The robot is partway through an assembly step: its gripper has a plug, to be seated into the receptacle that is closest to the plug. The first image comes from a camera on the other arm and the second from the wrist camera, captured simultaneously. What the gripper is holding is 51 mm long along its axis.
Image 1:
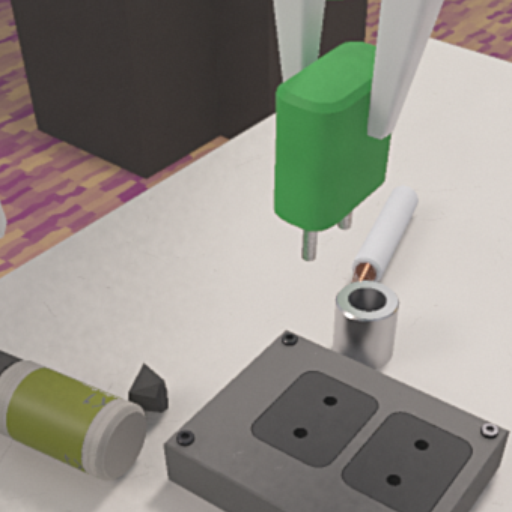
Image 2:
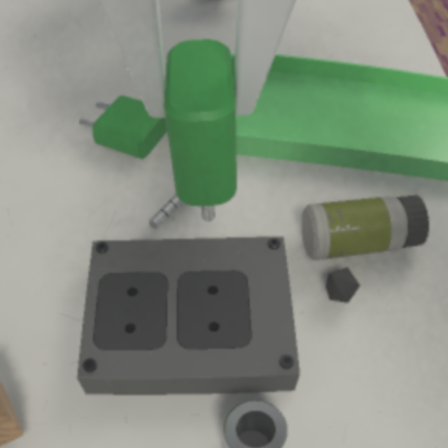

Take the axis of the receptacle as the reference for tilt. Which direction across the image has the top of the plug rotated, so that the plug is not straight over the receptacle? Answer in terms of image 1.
Right

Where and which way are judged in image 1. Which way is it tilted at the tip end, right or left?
left

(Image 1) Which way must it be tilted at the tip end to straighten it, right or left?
right

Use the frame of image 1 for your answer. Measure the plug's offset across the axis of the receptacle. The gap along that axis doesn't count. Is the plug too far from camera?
No

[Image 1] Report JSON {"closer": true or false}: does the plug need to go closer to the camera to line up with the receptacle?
{"closer": false}

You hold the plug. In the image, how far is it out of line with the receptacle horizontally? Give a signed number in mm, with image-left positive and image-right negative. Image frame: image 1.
-1 mm

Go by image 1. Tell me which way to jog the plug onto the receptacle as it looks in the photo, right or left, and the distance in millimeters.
Left, 1 millimeter
